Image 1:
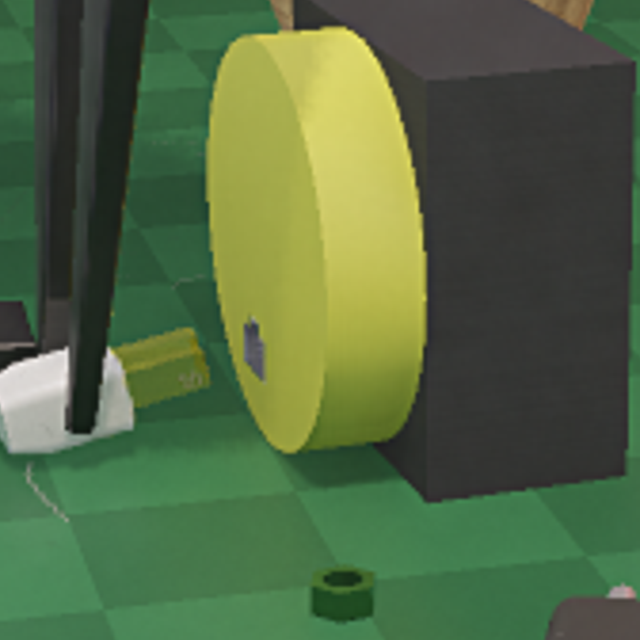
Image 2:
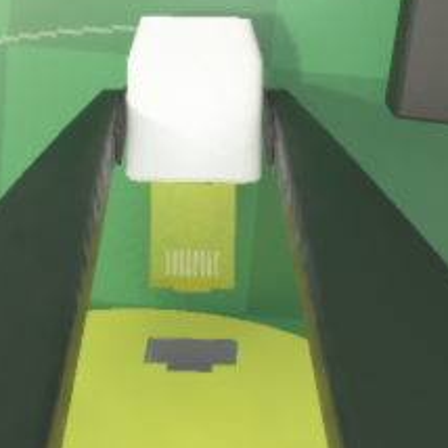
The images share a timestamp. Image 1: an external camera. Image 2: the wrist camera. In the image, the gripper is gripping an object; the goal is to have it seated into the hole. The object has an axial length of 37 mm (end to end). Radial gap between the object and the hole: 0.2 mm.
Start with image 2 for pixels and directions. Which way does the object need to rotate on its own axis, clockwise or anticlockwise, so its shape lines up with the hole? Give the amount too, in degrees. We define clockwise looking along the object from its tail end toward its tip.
3° clockwise
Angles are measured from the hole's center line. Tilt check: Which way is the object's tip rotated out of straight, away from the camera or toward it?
The tip is rotated 10° toward the camera.
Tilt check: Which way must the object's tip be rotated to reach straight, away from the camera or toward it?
The tip must be rotated 10° away from the camera.
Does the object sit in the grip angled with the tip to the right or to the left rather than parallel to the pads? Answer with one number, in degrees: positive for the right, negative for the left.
-1
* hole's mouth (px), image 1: (254,352)
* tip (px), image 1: (199,359)
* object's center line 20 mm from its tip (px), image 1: (91,390)
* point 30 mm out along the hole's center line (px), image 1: (90,371)
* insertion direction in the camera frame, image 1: [0.95, -0.12, 0.29]
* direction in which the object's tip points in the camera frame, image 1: [0.93, -0.28, 0.23]
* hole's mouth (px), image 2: (191,351)
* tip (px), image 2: (191,283)
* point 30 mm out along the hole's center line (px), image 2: (192,147)
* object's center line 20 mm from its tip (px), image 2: (194,141)
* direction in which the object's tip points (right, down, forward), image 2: [-0.02, 1.00, 0.02]
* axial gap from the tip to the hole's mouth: 10.2 mm
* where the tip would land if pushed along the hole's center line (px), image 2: (191,351)
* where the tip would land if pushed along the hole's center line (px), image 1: (254,352)
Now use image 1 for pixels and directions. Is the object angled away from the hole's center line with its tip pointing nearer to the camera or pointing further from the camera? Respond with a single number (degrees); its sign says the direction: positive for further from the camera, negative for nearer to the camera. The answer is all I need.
-4
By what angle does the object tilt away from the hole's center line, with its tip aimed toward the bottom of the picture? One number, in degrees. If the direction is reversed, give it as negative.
-9
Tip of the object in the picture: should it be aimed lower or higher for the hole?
lower
